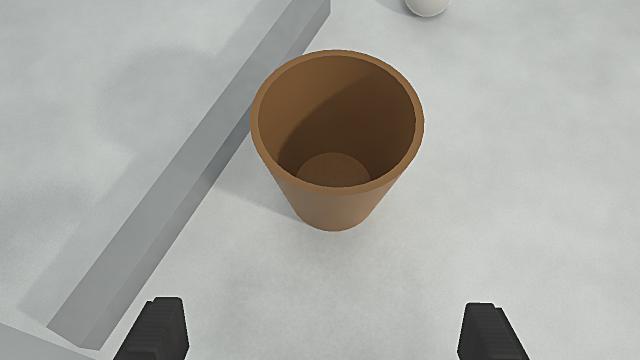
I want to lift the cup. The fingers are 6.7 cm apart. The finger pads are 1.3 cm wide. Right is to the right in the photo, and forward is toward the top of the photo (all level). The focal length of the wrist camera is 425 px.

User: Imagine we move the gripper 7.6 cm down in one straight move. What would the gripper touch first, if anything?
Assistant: Nothing
